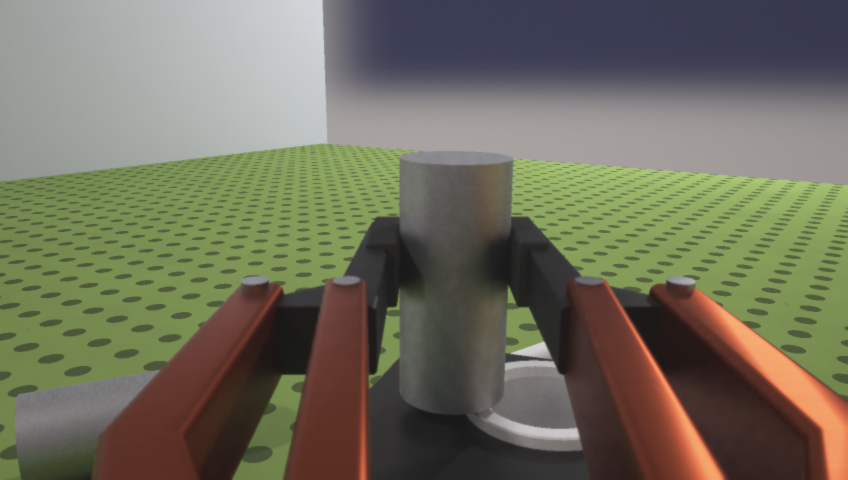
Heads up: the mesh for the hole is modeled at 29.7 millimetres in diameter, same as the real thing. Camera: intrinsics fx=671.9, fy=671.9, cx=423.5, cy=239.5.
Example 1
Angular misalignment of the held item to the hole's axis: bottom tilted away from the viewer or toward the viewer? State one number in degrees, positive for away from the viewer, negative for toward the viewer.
0

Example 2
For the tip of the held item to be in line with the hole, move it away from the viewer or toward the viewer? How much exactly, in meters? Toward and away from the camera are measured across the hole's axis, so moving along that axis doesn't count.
away, 0.0032 m

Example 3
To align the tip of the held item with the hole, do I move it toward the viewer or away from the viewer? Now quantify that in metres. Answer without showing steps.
away, 0.0032 m

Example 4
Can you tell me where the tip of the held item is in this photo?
(451, 389)

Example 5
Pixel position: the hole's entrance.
(546, 394)

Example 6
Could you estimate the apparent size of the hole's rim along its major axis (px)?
120 px

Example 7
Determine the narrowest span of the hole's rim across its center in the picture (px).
54 px

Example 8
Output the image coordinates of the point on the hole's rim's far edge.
(543, 369)

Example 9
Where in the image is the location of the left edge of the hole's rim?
(487, 391)

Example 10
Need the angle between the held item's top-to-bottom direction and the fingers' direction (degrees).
90°

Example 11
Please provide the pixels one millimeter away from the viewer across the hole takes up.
1.8

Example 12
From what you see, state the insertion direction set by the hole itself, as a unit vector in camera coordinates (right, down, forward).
[0.00, 0.97, 0.24]

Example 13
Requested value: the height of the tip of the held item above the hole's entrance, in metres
0.0016 m

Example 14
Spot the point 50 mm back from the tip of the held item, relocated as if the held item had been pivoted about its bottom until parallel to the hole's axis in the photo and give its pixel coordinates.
(453, 191)
